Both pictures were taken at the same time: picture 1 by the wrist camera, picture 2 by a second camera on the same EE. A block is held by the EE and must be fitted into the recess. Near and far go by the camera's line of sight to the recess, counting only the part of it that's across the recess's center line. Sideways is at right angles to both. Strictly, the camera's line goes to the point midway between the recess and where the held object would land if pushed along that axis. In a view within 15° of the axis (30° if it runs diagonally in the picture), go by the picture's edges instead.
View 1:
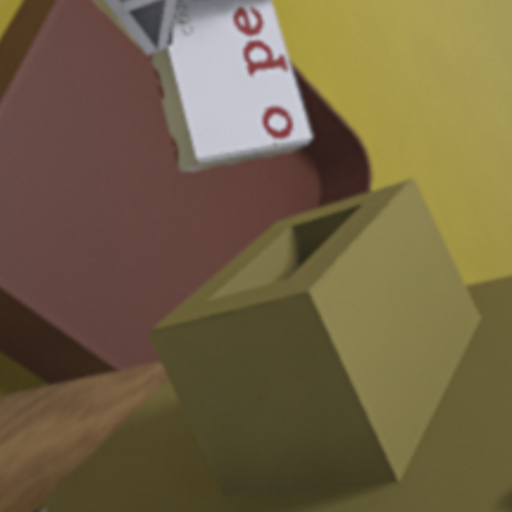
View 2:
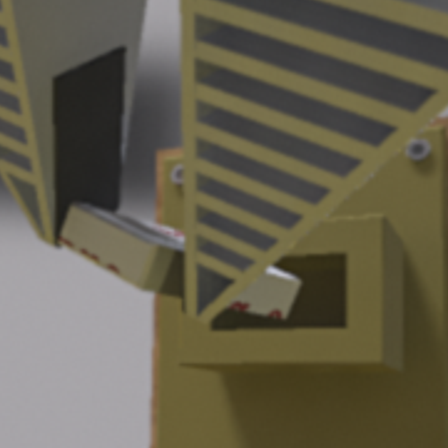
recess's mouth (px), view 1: [290, 249]
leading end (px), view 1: [247, 157]
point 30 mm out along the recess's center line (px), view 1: [206, 71]
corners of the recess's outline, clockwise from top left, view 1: [208, 300], [290, 226], [363, 203], [288, 278]
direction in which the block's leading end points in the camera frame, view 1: [0.25, 0.93, -0.27]
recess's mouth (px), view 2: [276, 292]
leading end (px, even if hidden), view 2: [252, 279]
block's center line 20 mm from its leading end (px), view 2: [181, 262]
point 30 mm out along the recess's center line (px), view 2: [225, 265]
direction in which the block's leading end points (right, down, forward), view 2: [0.67, 0.10, 0.74]
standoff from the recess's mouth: 15.3 mm
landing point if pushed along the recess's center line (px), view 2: [276, 292]
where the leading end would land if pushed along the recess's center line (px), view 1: [290, 249]
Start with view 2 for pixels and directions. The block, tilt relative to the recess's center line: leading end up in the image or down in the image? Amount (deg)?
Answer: 8 deg up
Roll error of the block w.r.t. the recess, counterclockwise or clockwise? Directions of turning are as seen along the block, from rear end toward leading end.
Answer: clockwise
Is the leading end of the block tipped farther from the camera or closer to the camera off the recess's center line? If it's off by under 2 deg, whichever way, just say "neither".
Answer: closer
